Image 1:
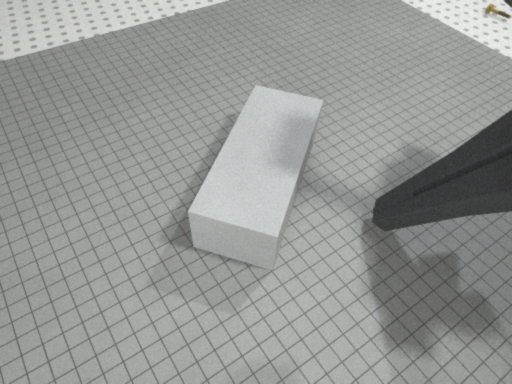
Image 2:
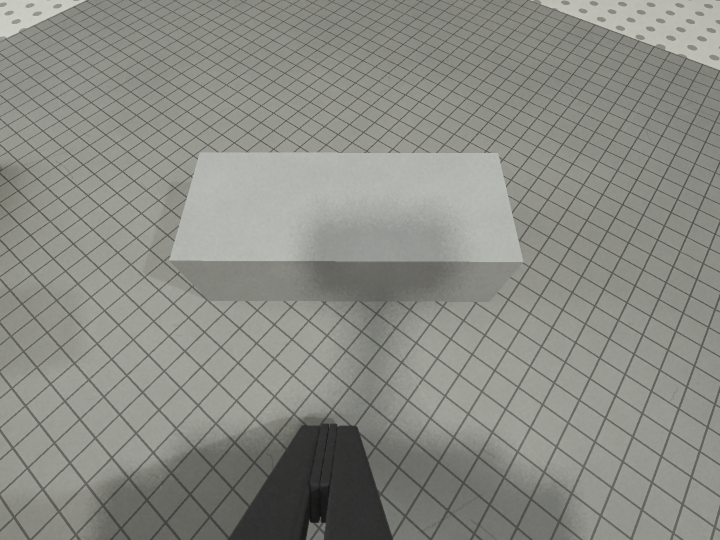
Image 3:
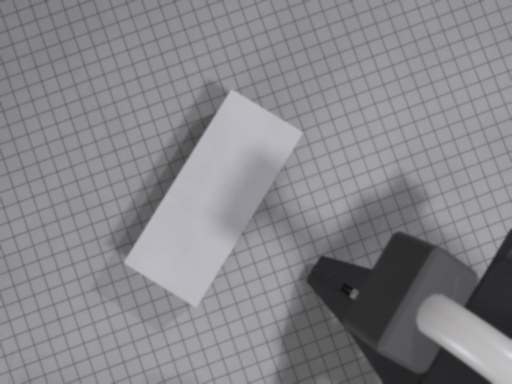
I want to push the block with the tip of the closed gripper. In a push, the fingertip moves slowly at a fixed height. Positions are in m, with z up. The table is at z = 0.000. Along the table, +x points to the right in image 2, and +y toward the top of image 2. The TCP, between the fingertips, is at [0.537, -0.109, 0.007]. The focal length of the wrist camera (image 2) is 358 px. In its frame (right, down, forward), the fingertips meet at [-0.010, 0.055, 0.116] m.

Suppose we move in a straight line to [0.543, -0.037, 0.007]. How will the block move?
It slides along with almost no turn.

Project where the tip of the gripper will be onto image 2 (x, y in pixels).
[349, 248]

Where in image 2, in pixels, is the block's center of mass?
[348, 229]

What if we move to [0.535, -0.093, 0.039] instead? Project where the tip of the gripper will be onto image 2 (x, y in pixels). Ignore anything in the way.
[313, 368]
